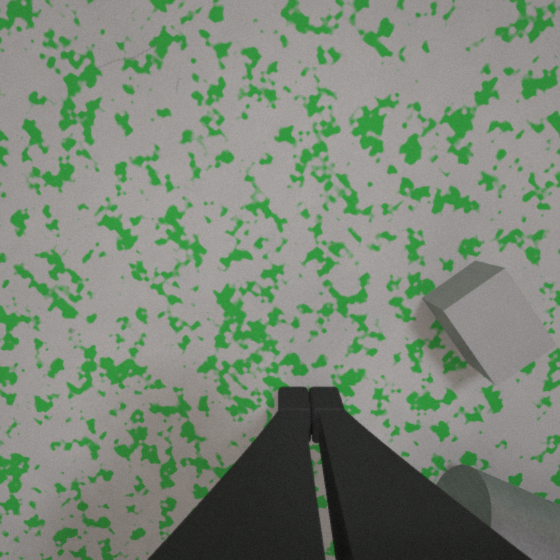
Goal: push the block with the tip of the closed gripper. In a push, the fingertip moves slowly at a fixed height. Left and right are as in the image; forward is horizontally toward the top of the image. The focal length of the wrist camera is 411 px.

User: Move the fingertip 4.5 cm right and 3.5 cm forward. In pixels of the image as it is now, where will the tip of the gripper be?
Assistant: [450, 297]

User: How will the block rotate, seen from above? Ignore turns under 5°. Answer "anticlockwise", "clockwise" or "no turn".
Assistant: clockwise

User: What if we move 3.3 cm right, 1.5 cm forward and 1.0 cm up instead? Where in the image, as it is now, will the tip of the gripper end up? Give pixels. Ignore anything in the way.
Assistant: [420, 369]

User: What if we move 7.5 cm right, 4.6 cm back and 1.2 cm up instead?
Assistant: [544, 555]

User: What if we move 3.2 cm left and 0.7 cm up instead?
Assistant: [206, 412]
